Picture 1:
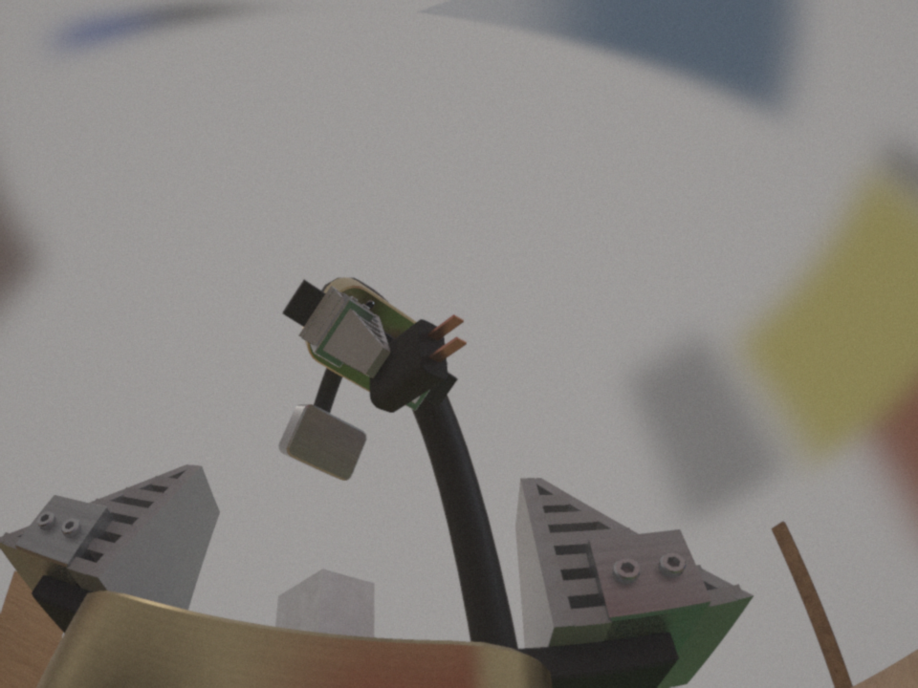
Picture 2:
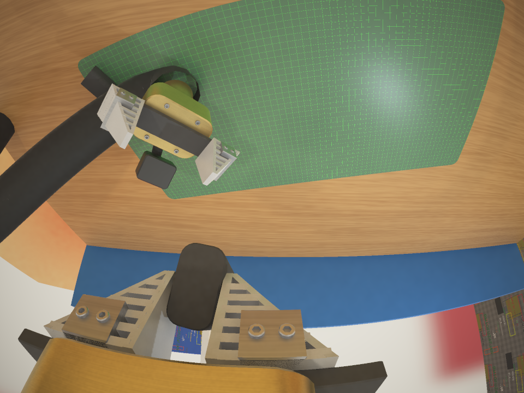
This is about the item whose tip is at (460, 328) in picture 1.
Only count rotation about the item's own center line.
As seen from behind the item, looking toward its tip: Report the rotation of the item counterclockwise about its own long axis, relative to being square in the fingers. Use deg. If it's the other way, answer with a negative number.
-10

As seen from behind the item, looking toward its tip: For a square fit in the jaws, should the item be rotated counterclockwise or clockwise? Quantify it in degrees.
10° counterclockwise

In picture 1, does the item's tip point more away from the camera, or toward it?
toward

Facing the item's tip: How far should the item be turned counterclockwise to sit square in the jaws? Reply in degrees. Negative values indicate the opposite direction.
-10
